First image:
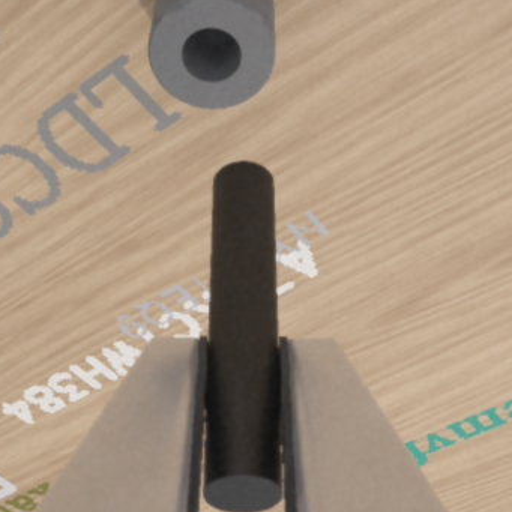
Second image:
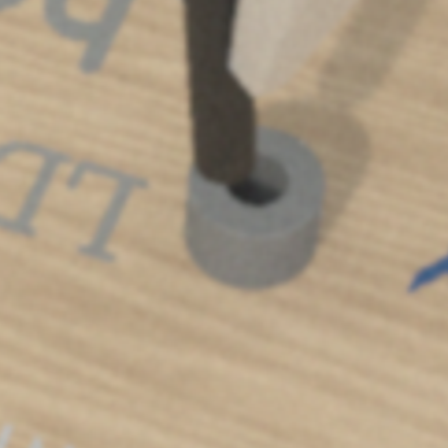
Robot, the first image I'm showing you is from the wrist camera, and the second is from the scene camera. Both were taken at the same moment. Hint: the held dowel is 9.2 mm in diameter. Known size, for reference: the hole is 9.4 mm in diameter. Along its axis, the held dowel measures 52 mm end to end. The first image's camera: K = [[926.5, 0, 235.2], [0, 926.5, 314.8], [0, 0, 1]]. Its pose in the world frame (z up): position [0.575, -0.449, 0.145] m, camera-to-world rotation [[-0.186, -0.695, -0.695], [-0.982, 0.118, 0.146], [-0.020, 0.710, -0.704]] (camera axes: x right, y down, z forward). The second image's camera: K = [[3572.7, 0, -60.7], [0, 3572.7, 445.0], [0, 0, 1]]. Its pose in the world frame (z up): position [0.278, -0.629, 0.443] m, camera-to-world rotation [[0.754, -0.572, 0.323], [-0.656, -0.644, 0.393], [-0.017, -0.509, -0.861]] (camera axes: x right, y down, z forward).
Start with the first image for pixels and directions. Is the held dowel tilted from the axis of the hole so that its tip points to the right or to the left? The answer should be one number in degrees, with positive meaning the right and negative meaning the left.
-1.0
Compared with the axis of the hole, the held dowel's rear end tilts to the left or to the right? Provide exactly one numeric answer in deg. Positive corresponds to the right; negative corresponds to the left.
1.0
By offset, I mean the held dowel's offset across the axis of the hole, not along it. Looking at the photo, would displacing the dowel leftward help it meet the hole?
Yes
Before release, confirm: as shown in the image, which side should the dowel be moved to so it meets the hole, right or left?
Left
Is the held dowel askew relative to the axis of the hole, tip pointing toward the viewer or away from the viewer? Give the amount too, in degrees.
5.7 deg toward
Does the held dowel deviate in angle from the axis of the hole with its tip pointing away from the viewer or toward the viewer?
Toward
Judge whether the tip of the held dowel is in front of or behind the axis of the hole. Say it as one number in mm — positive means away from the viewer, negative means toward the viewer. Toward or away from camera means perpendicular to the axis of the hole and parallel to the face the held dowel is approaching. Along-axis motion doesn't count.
10
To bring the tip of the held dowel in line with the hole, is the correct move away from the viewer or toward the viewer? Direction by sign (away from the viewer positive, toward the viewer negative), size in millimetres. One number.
-10
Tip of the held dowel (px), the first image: (243, 184)
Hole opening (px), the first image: (211, 55)
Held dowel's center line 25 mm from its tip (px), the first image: (243, 314)
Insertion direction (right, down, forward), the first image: [0.02, -0.71, 0.70]
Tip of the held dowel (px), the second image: (225, 157)
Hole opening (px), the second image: (256, 180)
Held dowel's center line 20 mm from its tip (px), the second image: (221, 79)
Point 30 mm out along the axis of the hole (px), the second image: (269, 56)
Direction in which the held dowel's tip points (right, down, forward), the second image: [0.10, 0.45, 0.89]
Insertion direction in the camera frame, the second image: [0.02, 0.51, 0.86]
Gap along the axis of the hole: 20 mm
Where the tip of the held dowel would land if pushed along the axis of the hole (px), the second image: (218, 235)
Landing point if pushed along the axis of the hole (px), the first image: (245, 111)
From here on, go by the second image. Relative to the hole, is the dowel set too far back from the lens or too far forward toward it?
Too far forward toward the lens, 10 mm.
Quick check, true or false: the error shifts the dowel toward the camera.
True
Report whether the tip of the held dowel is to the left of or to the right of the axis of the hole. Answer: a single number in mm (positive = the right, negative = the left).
-5
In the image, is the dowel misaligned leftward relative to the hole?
Yes
